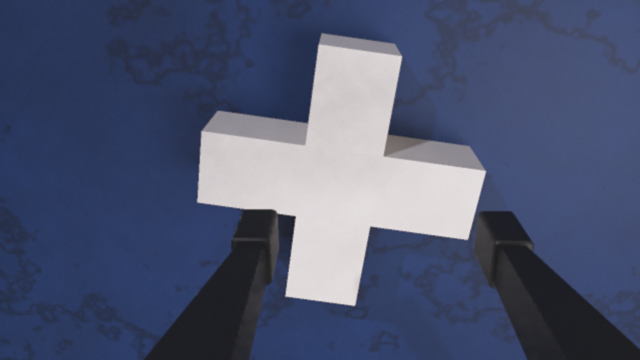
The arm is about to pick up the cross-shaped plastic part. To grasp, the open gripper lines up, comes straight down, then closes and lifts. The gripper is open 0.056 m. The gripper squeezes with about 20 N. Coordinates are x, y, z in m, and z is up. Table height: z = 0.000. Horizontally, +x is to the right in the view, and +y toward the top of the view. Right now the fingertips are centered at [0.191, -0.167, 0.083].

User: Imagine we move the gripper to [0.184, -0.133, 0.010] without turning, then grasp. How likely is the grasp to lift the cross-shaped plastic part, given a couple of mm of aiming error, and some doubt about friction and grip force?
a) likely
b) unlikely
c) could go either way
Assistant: a

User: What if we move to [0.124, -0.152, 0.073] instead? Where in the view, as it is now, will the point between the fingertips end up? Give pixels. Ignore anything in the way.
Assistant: [151, 167]

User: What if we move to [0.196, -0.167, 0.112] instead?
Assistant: [404, 287]

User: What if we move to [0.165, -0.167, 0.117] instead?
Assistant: [273, 295]
